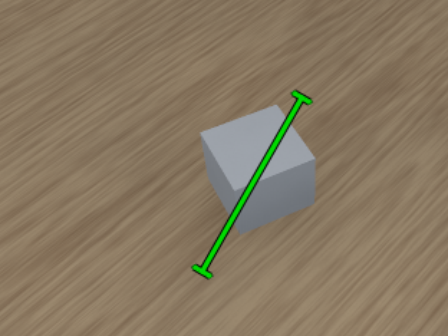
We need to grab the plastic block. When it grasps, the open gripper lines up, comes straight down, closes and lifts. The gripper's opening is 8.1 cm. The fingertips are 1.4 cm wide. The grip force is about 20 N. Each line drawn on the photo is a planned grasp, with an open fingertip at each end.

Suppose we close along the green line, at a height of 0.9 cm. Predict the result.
It's held firmly, and lifts cleanly.
